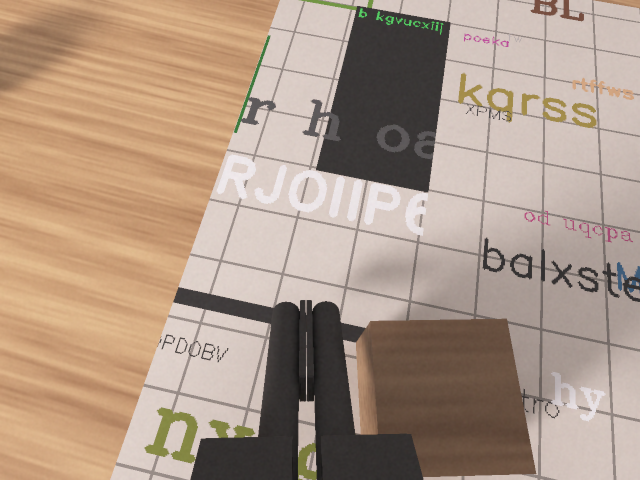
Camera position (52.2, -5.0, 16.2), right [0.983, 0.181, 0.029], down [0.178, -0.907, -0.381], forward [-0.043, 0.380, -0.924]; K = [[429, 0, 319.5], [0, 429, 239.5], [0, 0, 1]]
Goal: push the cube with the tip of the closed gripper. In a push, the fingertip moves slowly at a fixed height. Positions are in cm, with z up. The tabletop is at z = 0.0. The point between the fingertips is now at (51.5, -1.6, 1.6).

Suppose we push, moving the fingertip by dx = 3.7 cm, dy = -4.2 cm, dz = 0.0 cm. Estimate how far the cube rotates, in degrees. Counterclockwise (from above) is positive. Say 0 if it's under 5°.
23
